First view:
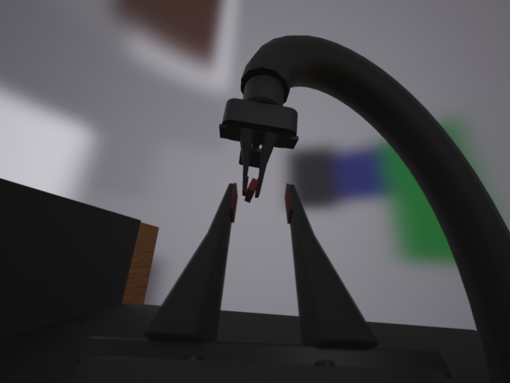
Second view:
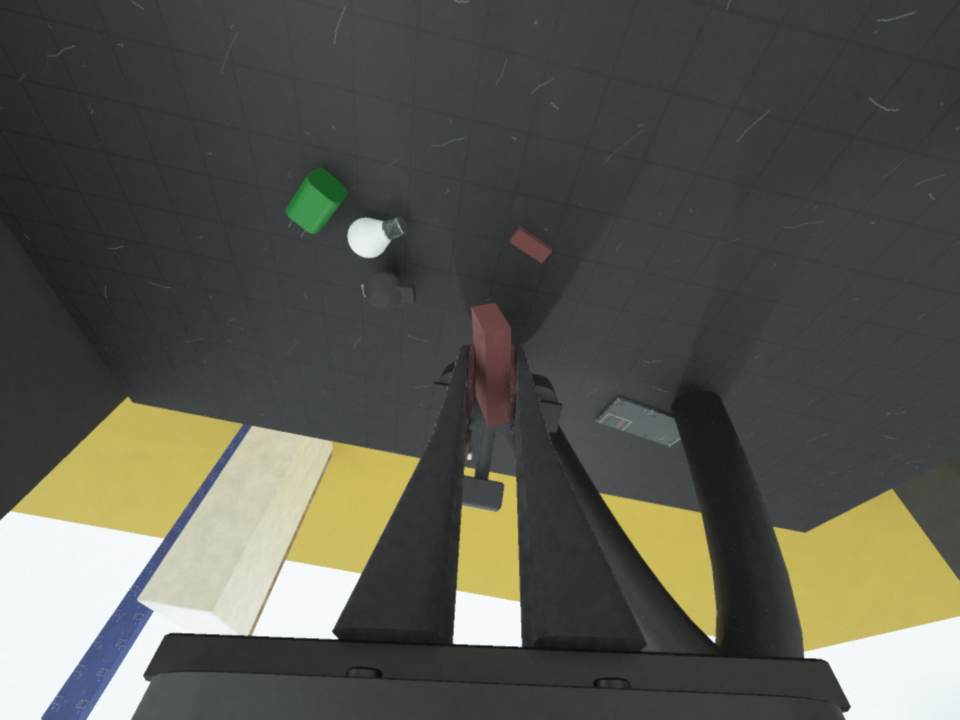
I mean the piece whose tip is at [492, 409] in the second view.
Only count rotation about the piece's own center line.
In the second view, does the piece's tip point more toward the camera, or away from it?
Away

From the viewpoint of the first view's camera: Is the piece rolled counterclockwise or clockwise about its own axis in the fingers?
Clockwise

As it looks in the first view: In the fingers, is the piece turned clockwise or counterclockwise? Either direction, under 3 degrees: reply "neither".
Clockwise

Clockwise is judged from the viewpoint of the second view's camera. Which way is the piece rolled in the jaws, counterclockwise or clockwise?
Counterclockwise
